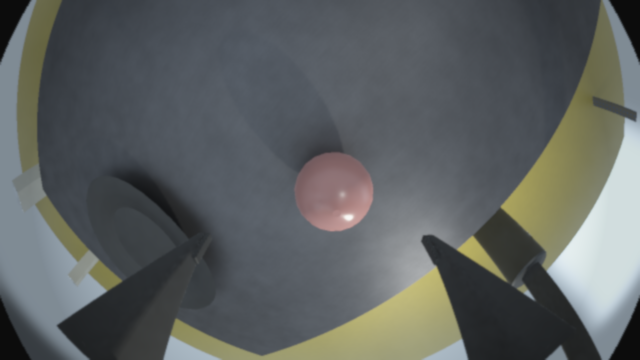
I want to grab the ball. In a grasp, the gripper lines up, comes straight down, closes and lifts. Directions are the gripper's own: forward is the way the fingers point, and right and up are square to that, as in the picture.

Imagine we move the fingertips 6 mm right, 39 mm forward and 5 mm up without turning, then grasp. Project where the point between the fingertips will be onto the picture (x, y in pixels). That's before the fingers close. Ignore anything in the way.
[326, 192]

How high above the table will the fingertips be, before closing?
27 mm

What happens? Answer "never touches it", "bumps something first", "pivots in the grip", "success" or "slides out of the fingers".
success

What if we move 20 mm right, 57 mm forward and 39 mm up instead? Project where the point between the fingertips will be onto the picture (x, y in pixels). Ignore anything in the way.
[348, 130]

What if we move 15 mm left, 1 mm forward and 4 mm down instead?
[285, 246]

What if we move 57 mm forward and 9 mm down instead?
[316, 197]

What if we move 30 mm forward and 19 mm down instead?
[316, 232]

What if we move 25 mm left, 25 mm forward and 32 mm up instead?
[267, 157]

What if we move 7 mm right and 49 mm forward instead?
[327, 191]

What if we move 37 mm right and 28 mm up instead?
[406, 187]

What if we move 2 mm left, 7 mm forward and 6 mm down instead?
[312, 242]
